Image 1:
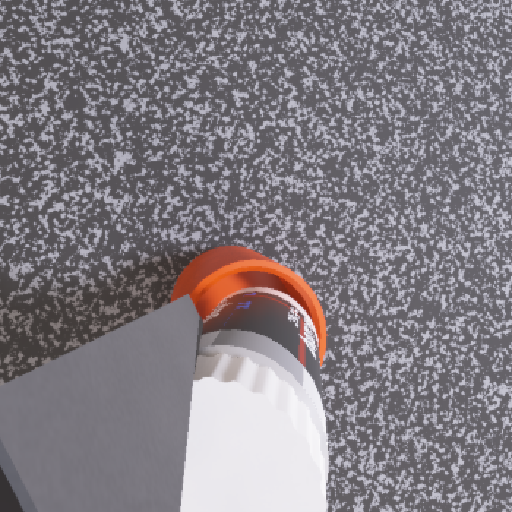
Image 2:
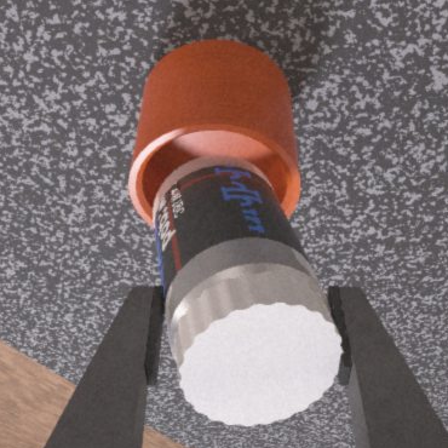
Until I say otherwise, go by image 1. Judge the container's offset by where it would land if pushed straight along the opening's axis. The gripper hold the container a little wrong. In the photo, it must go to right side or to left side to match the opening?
Left side
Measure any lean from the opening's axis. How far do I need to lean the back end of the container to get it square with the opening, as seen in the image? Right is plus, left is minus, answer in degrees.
20°
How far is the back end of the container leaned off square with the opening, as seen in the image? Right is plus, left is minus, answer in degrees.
-20°
